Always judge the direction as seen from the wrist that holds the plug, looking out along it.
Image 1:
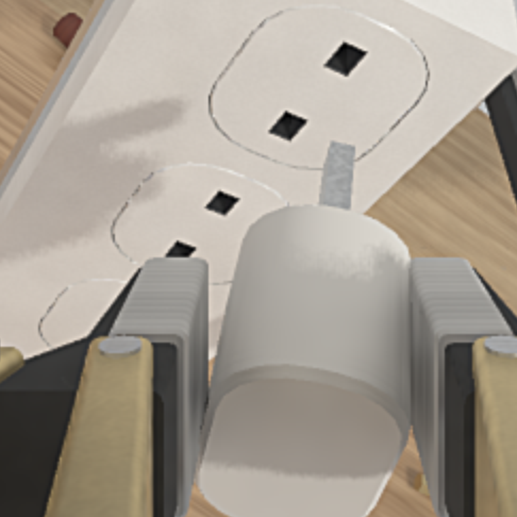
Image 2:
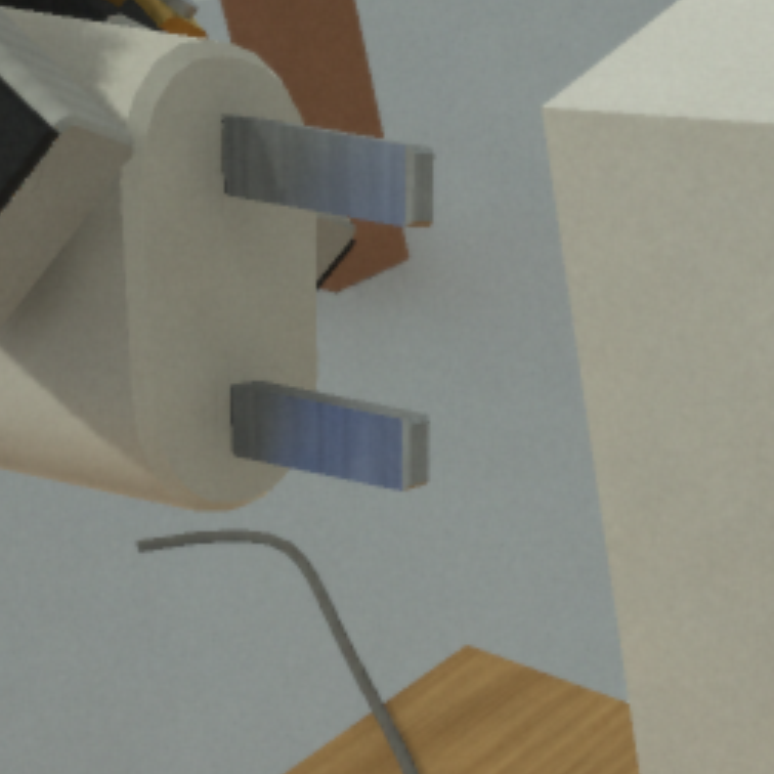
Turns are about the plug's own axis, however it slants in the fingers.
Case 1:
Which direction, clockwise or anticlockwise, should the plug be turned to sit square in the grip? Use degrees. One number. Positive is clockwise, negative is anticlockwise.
-11

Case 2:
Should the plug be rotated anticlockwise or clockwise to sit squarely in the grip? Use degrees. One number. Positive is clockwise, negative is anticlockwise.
-11
